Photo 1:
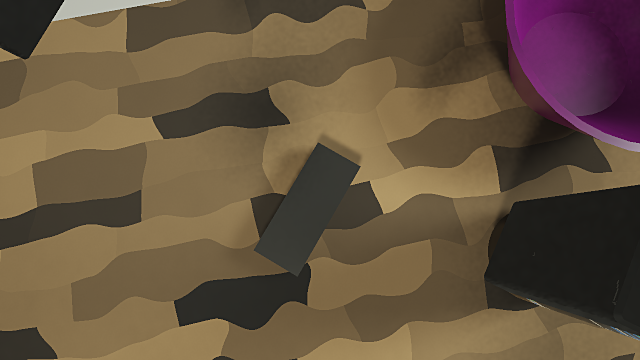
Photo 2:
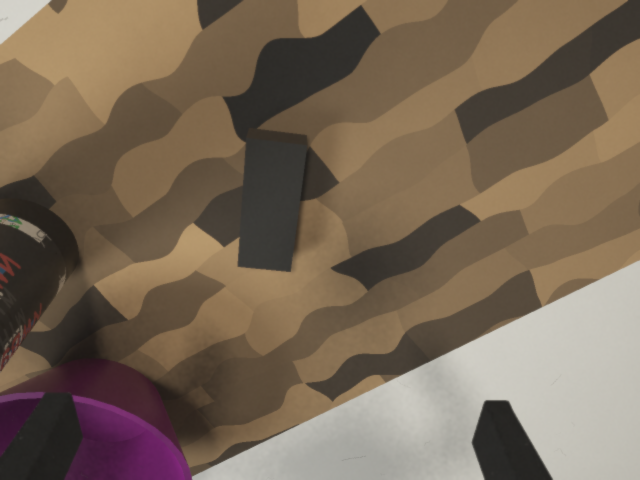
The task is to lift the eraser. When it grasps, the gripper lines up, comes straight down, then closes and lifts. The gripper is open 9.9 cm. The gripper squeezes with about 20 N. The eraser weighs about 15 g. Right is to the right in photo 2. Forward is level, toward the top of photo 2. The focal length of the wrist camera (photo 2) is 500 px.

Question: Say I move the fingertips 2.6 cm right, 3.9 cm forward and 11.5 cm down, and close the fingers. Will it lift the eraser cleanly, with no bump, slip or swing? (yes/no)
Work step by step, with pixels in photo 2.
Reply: Open fingertips: [229, 120] and [469, 132]
Their height above the table: 0.2 cm
Way in: clear.
The fingers overlap it by 1.1 cm from their tips.
They only catch its edge, so the first finger pushes it aside.
Answer: no
